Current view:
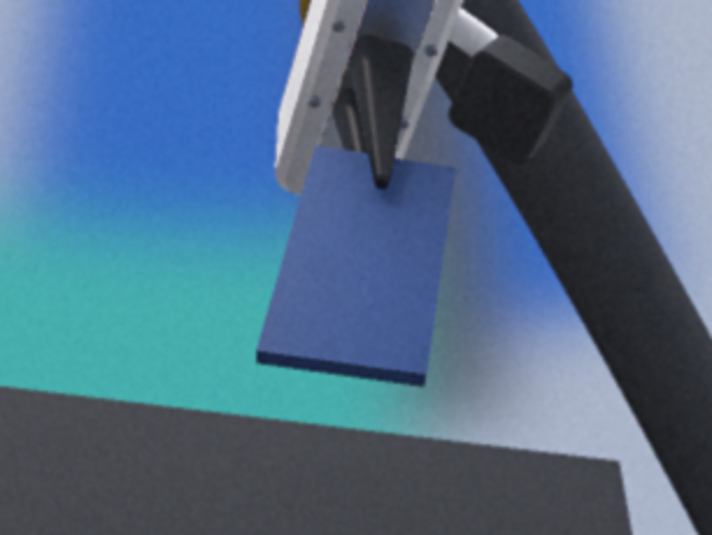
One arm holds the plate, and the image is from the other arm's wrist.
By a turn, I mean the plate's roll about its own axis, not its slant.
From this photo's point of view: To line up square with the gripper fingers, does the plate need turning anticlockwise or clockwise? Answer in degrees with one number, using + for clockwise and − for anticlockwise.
11
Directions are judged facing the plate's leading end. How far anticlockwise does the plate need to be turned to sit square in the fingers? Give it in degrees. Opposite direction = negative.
-11
